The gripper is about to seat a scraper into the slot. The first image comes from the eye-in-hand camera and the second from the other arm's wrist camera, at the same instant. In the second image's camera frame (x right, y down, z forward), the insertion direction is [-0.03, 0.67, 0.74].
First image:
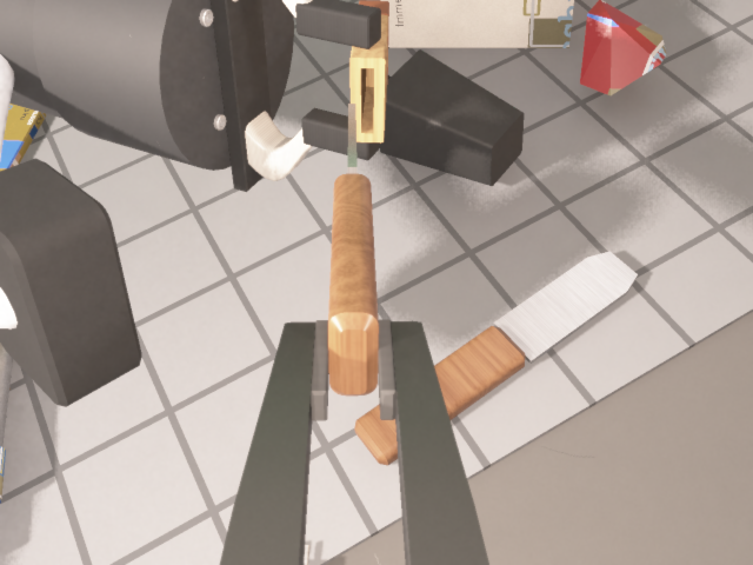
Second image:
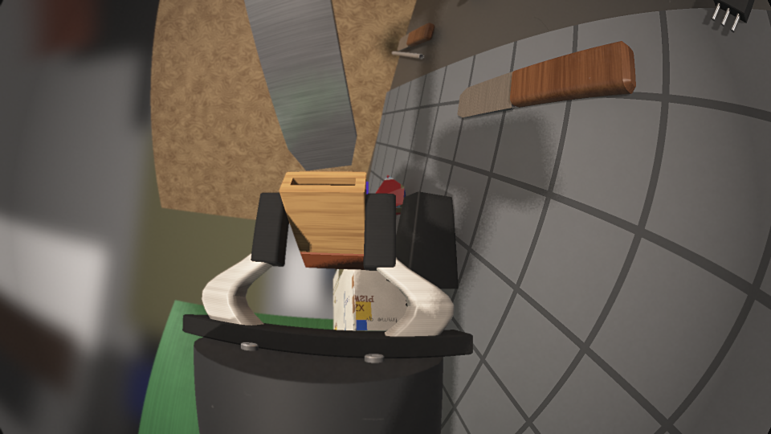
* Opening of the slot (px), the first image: (367, 101)
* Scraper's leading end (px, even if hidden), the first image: (352, 126)
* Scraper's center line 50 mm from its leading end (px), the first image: (352, 203)
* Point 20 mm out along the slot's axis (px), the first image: (363, 136)
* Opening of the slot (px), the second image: (322, 181)
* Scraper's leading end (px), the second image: (328, 167)
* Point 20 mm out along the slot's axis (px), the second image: (314, 124)
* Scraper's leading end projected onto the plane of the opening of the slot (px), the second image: (331, 189)
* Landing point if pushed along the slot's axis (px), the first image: (354, 112)
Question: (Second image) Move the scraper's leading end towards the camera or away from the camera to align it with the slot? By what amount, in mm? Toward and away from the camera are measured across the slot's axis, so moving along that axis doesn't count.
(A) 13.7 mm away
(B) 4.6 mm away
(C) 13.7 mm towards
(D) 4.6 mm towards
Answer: B
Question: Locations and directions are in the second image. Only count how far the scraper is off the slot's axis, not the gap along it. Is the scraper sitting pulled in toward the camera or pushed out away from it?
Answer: Pulled in toward the camera, 4.6 mm.
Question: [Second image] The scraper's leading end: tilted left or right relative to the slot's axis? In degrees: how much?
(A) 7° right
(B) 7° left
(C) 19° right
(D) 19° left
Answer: A
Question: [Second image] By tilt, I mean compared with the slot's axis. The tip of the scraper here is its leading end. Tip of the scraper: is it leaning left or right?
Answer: Right.
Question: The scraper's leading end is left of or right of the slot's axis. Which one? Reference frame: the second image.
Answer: Right
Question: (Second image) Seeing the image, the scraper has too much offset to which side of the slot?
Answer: The right
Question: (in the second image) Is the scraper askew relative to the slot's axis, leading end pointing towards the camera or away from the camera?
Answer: Towards
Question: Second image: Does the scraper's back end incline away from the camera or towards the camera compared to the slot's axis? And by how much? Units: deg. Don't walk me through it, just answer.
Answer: Away, 6°
